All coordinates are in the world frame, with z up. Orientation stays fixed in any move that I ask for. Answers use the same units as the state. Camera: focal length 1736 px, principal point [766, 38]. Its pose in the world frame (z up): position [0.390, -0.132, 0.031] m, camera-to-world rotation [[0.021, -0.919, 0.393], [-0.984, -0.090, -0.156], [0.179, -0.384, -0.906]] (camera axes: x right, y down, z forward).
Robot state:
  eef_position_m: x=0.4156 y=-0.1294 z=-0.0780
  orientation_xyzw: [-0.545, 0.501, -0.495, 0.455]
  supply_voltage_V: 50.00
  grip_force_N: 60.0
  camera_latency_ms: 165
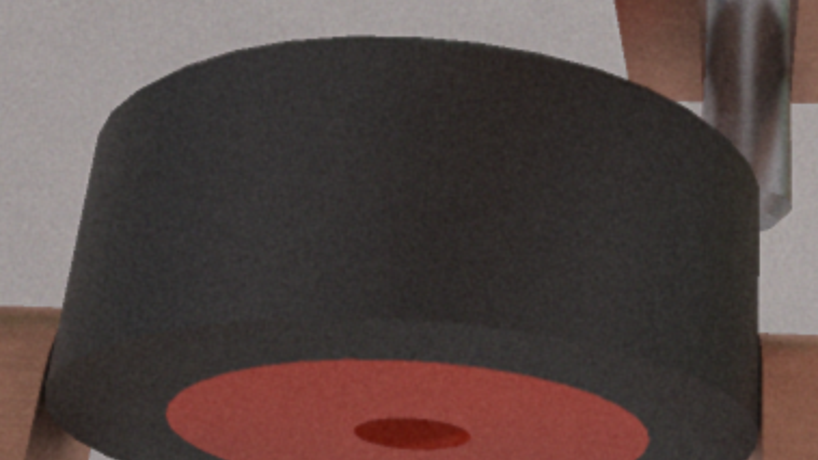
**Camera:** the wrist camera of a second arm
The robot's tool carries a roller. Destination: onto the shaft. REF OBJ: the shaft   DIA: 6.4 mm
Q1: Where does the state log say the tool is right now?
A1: x=0.4156 y=-0.1294 z=-0.0780

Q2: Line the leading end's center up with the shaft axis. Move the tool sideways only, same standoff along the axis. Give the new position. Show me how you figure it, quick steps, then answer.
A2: Now at x=0.4156 y=-0.1294 z=-0.0780
Move by x=-0.0004 y=-0.0207 z=-0.0042
x: 0.4156 - 0.0004 = 0.4152
y: -0.1294 - 0.0207 = -0.1501
z: -0.0780 - 0.0042 = -0.0822
Answer: x=0.4152 y=-0.1501 z=-0.0822
